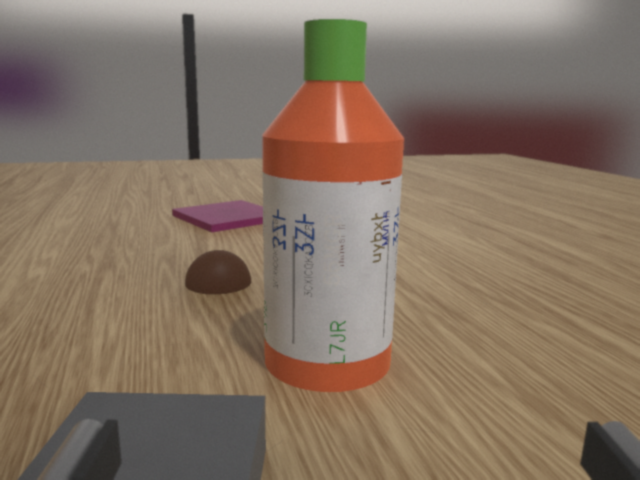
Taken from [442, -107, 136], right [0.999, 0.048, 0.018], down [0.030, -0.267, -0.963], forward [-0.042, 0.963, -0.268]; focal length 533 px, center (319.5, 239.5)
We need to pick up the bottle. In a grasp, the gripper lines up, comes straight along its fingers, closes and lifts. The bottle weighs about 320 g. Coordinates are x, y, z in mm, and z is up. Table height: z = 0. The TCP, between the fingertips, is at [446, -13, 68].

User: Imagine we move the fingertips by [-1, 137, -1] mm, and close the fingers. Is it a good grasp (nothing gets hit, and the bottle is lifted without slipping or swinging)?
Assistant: No
